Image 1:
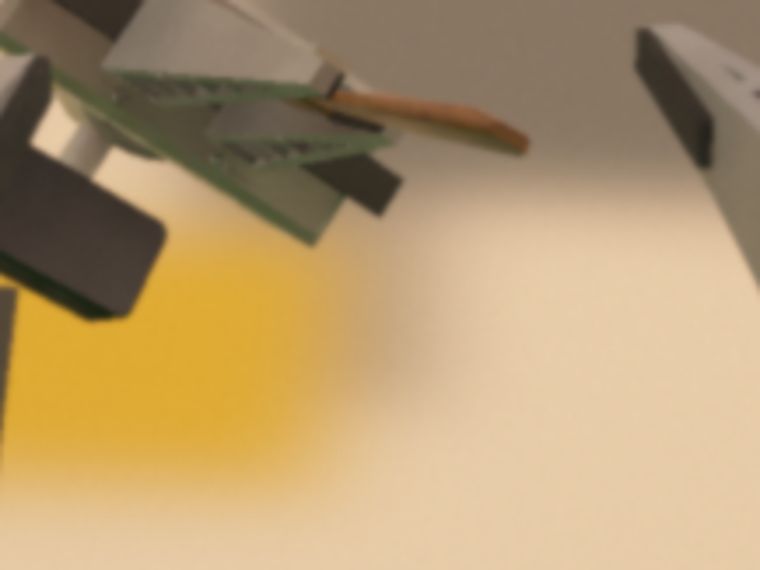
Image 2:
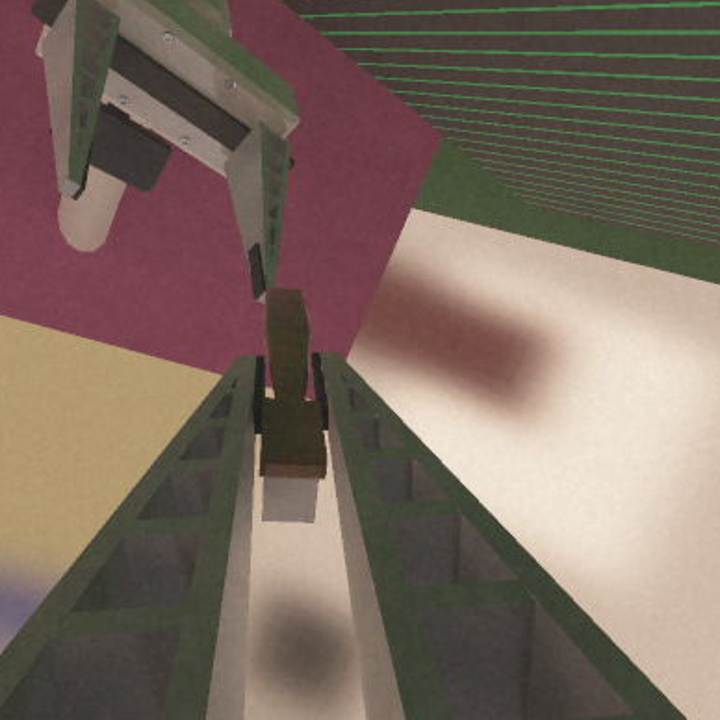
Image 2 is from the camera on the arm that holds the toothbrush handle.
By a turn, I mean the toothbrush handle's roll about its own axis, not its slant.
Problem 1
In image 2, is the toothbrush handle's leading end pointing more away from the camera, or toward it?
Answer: away
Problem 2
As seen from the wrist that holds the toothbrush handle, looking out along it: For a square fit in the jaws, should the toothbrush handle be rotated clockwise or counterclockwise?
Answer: counterclockwise
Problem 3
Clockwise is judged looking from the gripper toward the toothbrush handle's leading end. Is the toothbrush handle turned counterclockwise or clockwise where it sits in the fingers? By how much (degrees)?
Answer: 7° clockwise
